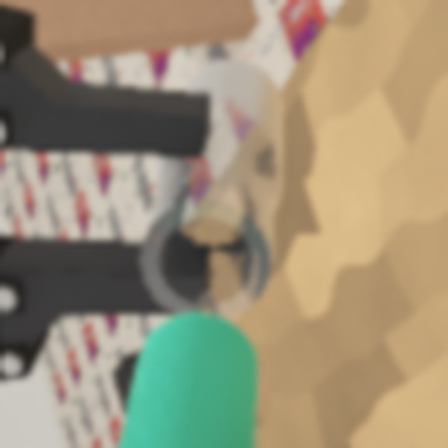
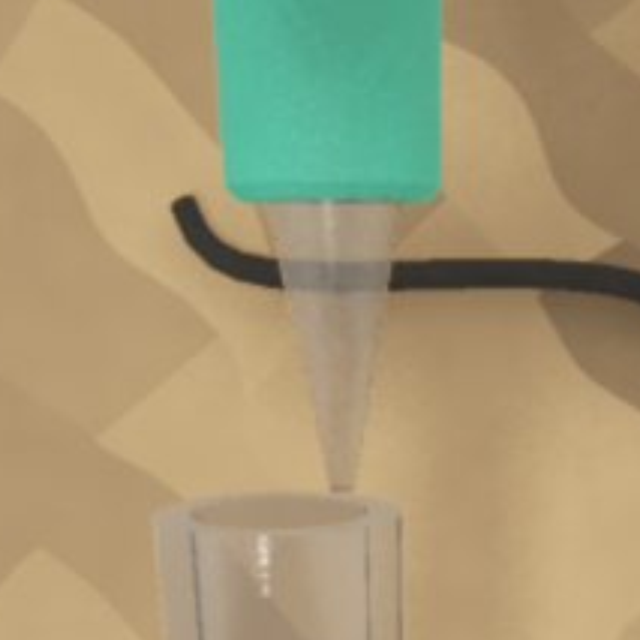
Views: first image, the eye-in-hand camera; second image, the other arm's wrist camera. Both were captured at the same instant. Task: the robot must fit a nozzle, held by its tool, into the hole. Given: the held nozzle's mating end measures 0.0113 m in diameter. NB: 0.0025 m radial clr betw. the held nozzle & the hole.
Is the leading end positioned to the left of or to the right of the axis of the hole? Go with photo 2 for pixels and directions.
Right
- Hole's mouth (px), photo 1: (205, 262)
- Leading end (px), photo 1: (208, 298)
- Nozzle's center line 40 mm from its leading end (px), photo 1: (191, 417)
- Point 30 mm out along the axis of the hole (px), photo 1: (192, 341)
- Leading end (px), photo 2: (342, 489)
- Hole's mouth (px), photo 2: (278, 512)
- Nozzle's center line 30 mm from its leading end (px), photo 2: (330, 111)
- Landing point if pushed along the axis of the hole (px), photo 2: (343, 511)
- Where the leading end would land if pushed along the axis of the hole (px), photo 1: (209, 293)
